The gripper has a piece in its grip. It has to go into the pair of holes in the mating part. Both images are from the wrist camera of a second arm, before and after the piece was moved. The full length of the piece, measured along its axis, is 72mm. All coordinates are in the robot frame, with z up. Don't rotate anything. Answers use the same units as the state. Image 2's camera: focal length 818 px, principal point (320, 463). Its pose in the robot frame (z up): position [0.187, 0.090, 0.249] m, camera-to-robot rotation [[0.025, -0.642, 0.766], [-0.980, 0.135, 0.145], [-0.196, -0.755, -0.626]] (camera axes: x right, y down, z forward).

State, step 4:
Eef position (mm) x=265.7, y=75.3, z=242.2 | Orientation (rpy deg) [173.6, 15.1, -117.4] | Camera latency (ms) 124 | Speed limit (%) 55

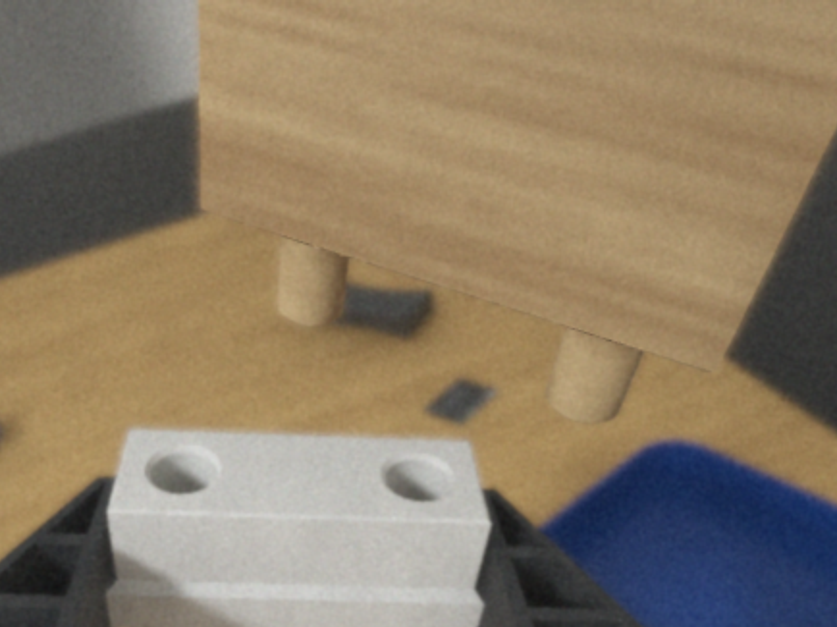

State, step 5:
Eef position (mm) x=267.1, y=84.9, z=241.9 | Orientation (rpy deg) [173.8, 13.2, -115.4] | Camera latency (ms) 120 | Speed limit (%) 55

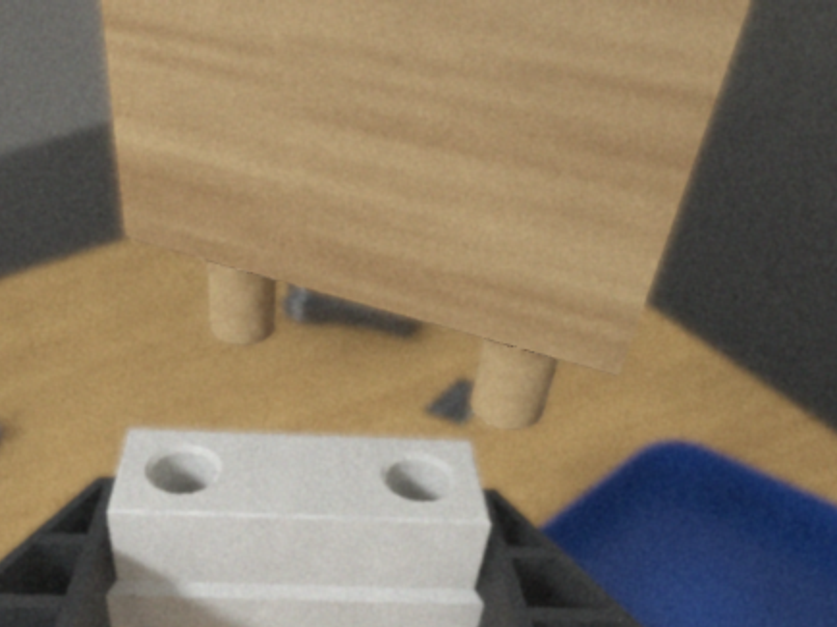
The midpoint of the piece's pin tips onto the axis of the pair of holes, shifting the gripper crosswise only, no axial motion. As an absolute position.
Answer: x=274.4, y=91.7, z=243.7

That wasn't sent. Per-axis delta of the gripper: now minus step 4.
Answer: x=1.4, y=9.6, z=-0.3

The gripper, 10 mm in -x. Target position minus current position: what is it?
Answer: x=-10.0, y=0.0, z=0.0
